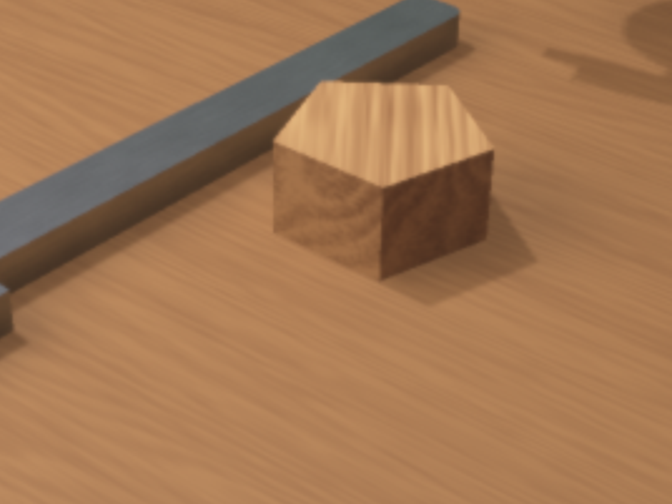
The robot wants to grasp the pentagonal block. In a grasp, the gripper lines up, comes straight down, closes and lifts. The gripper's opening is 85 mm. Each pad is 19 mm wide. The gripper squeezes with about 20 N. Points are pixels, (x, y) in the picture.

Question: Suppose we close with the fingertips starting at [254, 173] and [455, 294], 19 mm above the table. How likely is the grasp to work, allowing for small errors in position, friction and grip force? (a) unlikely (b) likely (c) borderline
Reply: a
